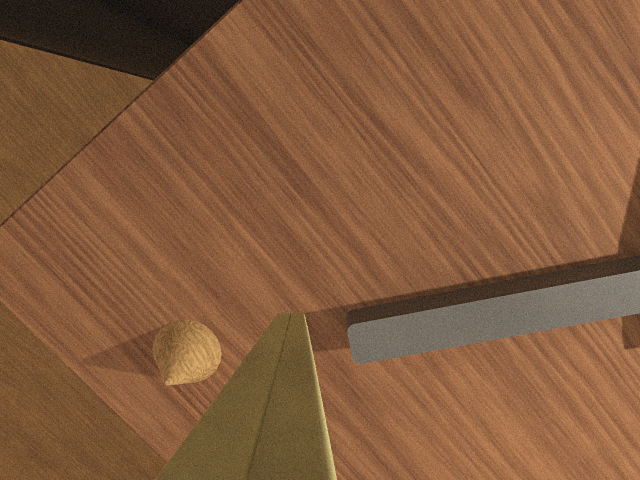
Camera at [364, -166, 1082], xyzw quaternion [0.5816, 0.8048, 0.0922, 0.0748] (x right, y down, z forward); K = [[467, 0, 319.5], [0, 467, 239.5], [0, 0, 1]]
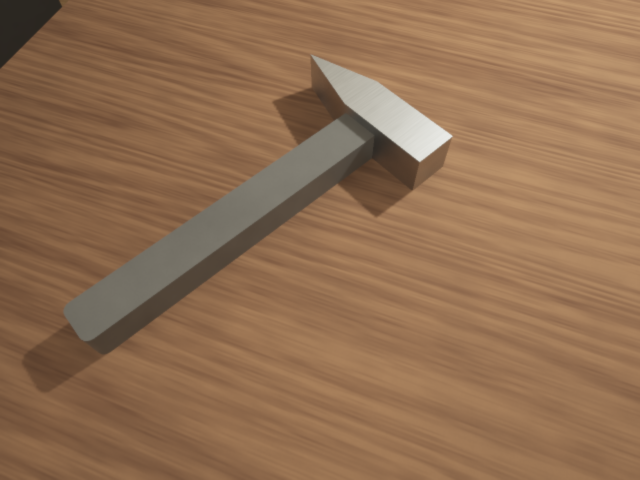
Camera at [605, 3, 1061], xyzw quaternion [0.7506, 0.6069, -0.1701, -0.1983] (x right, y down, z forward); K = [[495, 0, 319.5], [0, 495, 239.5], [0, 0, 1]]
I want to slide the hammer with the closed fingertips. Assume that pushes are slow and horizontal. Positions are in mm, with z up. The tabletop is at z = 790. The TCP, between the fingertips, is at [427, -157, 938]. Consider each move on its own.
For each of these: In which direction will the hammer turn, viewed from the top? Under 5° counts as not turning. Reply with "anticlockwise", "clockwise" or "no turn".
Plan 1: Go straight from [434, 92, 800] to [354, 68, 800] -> clockwise
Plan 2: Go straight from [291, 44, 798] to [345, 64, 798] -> no turn
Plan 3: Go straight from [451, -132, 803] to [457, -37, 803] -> anticlockwise
